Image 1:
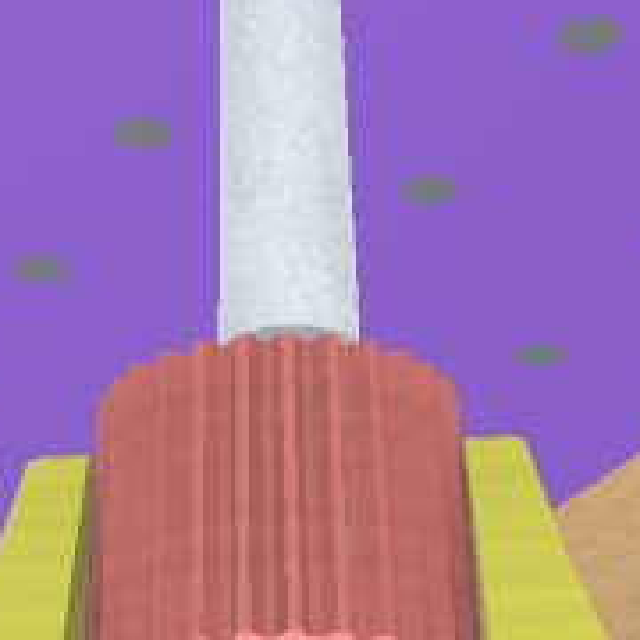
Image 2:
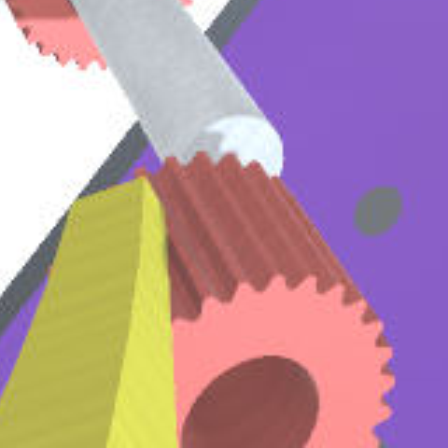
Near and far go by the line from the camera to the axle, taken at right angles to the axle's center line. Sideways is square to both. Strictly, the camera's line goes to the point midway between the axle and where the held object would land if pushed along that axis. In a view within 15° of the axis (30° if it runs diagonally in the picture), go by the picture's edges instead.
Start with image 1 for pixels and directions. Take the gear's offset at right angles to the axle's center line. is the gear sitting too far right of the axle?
no
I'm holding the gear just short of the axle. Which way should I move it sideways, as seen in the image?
Right.
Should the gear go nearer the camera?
No
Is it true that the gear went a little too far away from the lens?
No
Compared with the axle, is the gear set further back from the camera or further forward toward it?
Further forward
